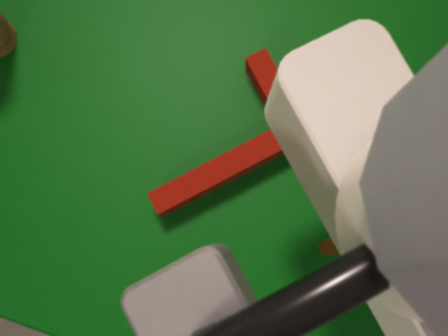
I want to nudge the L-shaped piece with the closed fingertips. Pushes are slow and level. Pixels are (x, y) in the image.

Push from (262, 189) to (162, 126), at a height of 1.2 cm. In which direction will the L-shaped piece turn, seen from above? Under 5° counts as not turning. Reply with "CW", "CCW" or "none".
CW
